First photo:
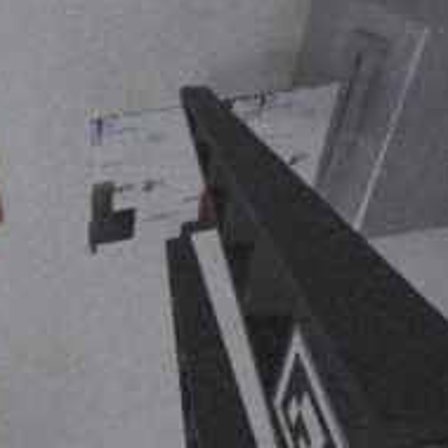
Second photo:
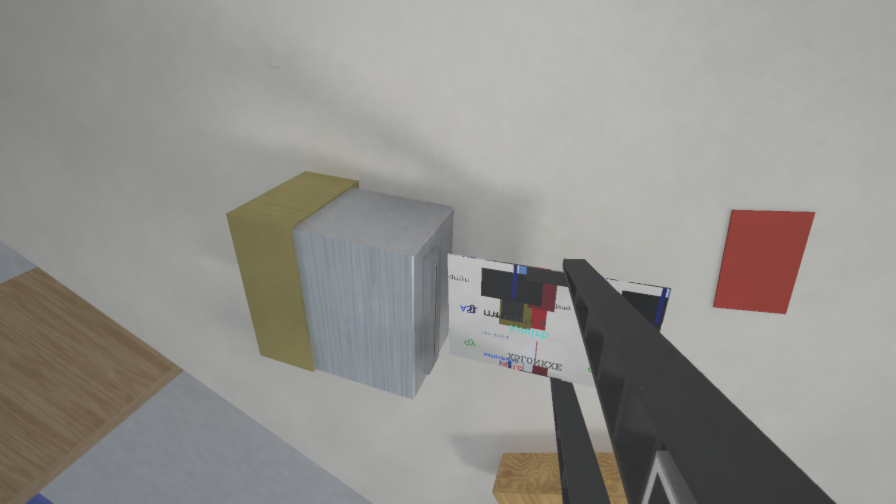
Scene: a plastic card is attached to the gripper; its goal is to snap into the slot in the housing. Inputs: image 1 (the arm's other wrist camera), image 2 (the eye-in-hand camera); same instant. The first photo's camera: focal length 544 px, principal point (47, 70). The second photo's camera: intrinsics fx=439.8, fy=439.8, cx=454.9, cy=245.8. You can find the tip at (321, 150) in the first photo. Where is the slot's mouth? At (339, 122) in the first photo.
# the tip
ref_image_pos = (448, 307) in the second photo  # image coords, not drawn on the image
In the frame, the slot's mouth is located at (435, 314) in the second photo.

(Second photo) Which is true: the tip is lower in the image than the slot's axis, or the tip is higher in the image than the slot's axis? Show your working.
Tip at (448, 307), slot at (435, 314)
Gap along the axis ≈ 7.3 mm
Pushed straight in, it lands at (433, 303)
Its miss has a component of 10.4 px up in the image
Scale that way ≈ 2.2 px/mm
Offset = 10.4 / 2.2 = 4.7 mm
=> Higher

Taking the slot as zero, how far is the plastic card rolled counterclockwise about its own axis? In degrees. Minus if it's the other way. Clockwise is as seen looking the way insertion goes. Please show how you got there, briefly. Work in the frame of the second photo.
Across its tip, its midline runs from (447, 256) to (449, 351)
Matched to the slot, that would run from (446, 257) to (450, 350)
So it's rolled about 2° clockwise
=> -2

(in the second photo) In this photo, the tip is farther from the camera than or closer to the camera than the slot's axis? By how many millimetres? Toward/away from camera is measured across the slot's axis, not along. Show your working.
The second photo: tip at (448, 307), slot at (435, 314)
The first photo: tip at (321, 150), slot at (339, 122)
Let g be the gap along the axis, d the offset away from the second photo's camera, and s the offset downward in the second photo
s ≈ -4.7 mm
In the second photo it looks 4.9 mm out along the axis: 0.96 g + 0.27 d = 4.9
In the first photo it looks 8.9 mm across the axis (down is positive): -0.96 d - 0.28 s = 8.9
Solving: g = 7.3 mm, d = -7.9 mm
=> 7.9 mm closer

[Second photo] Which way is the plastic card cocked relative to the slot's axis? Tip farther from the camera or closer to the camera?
Farther
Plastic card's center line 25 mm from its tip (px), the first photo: (259, 161)
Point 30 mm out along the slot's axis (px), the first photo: (266, 130)
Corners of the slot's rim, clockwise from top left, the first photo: (358, 54), (361, 55), (322, 185), (319, 182)
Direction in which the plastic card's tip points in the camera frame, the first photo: [0.97, -0.12, 0.22]
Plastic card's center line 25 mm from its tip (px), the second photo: (503, 317)
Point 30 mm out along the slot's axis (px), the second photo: (497, 330)
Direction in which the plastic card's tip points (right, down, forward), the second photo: [-0.94, -0.14, 0.30]
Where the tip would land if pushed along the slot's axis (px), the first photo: (338, 148)

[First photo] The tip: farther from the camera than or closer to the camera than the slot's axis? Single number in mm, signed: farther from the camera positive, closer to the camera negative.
2.6

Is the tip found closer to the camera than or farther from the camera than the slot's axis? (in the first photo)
Farther
